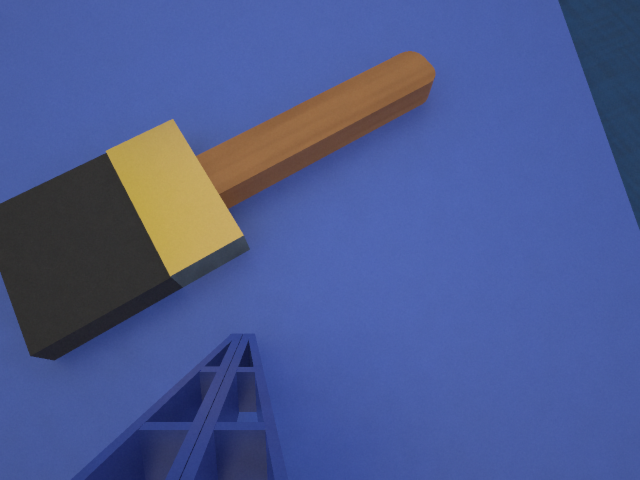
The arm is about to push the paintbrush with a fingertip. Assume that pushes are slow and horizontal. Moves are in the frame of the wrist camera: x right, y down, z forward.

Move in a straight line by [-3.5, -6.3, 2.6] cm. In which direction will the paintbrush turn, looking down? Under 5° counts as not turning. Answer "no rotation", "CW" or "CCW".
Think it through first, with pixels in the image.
The push goes from [244, 346] to [160, 157].
In the image, it goes mostly up.
The center of mass is at [196, 190].
The push's line passes left of the center of mass.
Pushing up, left of the center of mass, turns it clockwise.
Answer: CW
